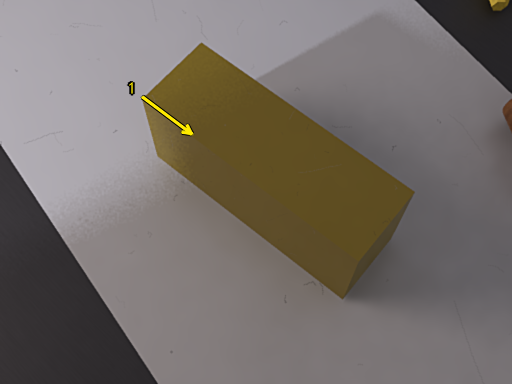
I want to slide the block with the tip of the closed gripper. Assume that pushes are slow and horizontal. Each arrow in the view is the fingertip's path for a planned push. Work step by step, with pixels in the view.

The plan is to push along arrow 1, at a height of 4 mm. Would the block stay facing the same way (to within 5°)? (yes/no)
Center of mass: [272, 172]
Path: [142, 97] to [191, 133]
The line of the push goes through the center of mass.
That leaves almost no lever to turn it.
Answer: yes
